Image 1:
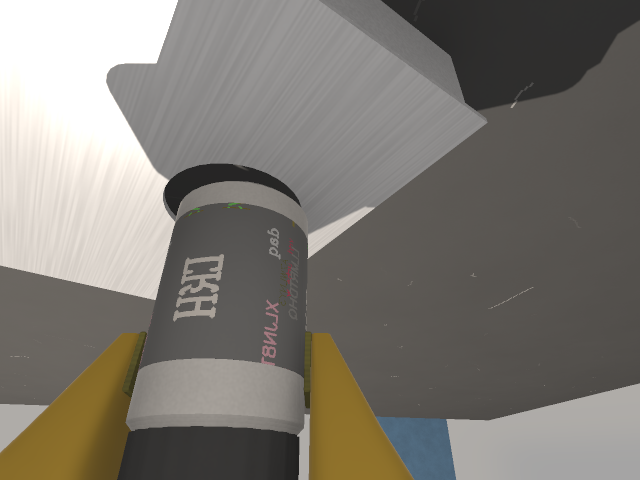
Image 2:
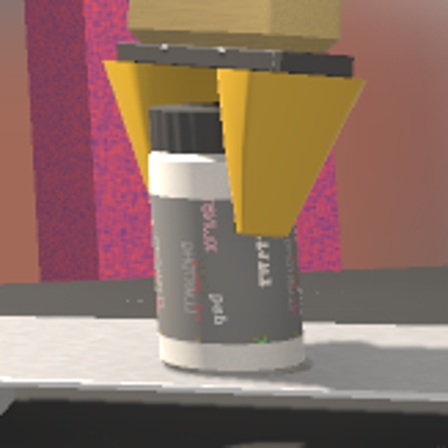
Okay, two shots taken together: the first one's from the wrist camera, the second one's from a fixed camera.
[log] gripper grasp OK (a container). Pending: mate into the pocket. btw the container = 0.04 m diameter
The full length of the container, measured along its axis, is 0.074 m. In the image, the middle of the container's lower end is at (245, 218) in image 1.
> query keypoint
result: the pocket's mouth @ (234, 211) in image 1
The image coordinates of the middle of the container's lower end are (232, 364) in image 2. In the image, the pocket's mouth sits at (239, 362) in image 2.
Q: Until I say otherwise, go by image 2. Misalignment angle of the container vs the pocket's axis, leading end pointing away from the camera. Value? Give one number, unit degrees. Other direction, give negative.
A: 0
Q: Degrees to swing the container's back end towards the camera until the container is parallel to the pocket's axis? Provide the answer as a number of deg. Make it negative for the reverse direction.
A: 0
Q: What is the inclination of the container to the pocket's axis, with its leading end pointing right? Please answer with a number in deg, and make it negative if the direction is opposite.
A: 0
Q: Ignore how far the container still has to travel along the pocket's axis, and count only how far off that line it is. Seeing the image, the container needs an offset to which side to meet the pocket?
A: The right
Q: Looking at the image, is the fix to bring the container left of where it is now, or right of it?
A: The fix is to bring it right.
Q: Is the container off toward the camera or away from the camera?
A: toward the camera
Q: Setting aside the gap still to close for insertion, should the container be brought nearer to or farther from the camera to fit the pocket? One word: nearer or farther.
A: farther
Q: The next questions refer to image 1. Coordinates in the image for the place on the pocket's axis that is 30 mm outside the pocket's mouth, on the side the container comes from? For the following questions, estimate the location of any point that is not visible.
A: (220, 301)
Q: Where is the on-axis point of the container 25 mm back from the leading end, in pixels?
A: (236, 290)
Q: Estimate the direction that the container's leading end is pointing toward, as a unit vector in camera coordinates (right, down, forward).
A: [0.00, -0.84, 0.54]
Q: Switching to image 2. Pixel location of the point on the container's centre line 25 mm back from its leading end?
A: (226, 276)
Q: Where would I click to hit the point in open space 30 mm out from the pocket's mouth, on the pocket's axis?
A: (232, 257)
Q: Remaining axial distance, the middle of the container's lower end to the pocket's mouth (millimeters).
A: 0.2 mm
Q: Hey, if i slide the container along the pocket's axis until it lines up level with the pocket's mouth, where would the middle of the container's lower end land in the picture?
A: (232, 365)
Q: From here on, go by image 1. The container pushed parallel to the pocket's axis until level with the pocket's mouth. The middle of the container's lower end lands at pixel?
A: (245, 218)
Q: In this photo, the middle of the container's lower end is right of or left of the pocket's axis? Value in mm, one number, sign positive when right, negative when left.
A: 3.7
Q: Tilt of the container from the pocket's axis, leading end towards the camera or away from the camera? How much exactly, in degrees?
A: 0°
